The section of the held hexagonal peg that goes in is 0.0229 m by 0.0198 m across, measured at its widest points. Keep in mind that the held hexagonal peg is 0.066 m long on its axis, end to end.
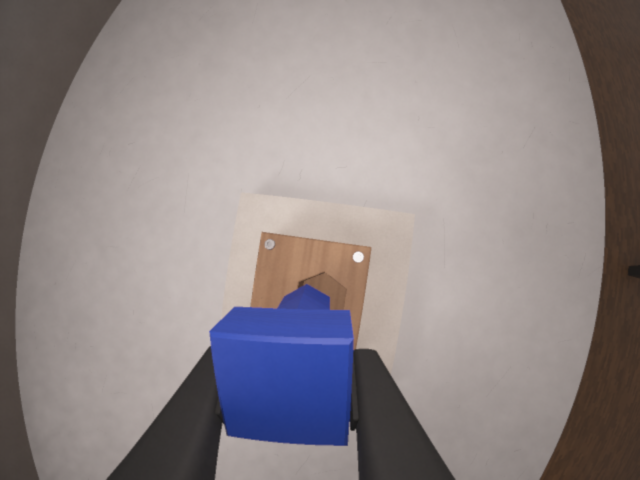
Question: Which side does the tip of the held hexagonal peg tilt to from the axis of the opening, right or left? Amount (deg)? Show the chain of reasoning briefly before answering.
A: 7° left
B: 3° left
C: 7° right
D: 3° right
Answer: Tip at (307, 309)
50 mm back along its center line: (290, 366)
If it were straight, that would be at (281, 331)
The difference has a component of 7.7 px right
At about 3.58 px/mm, that's 7.7 / 3.58 = 2.2 mm
Its rear end leans asin(2.2 / 50) = 3° that way, so its tip points left
Answer: B

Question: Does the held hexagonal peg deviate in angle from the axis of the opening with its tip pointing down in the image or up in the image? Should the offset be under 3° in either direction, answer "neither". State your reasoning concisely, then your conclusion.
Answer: Tip at (307, 309)
50 mm back along its center line: (290, 366)
If it were straight, that would be at (281, 331)
The difference has a component of 35.1 px down in the image
At about 3.45 px/mm, that's 35.1 / 3.45 = 10.2 mm
Its rear end leans asin(10.2 / 50) = 12° that way, so its tip points up in the image
Answer: up

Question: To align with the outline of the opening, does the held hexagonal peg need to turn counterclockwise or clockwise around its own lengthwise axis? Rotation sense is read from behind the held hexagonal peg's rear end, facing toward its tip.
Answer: clockwise

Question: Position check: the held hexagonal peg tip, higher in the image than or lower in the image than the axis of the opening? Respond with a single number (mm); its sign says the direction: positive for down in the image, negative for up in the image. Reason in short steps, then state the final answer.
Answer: Tip at (307, 309), opening at (320, 299)
Gap along the axis ≈ 5.5 mm
Pushed straight in, it lands at (308, 307)
Its miss has a component of 8.3 px down in the image
Scale that way ≈ 2.18 px/mm
Offset = 8.3 / 2.18 = 3.8 mm
Answer: 3.8

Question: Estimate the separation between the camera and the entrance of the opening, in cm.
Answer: 13.5 cm

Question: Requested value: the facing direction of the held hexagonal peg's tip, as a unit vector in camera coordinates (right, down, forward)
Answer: [0.05, -0.09, 1.00]

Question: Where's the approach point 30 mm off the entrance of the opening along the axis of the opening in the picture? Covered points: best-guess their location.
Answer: (311, 307)

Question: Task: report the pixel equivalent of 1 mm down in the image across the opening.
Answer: 2.2
